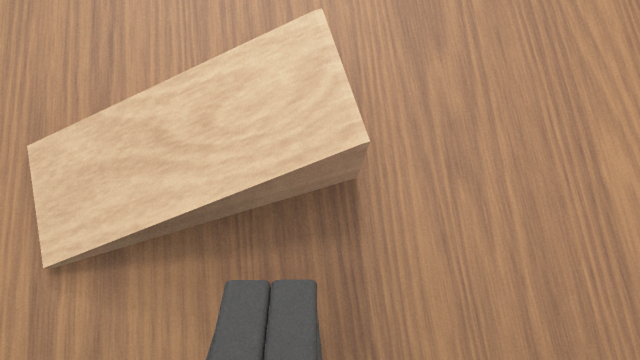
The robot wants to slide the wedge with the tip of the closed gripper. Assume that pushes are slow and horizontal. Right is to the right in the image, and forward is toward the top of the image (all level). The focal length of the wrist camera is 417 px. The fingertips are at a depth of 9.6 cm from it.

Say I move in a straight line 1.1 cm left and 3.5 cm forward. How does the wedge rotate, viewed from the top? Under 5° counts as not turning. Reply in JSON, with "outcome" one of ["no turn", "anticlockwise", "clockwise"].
{"outcome": "no turn"}

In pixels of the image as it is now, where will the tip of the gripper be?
(233, 163)

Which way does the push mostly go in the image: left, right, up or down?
up
